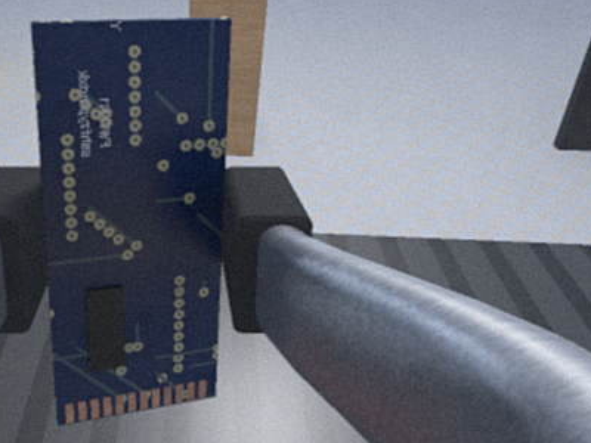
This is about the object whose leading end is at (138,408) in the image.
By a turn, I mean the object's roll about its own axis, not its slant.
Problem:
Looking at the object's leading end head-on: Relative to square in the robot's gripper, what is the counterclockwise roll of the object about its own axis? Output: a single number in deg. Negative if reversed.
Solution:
-16.4
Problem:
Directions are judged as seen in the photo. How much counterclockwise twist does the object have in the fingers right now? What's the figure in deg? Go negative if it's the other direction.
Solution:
16.4
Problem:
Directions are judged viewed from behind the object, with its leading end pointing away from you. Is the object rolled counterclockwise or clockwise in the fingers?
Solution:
counterclockwise
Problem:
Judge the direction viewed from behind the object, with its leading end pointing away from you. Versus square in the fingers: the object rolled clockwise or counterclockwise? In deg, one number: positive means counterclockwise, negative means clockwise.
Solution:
16.4
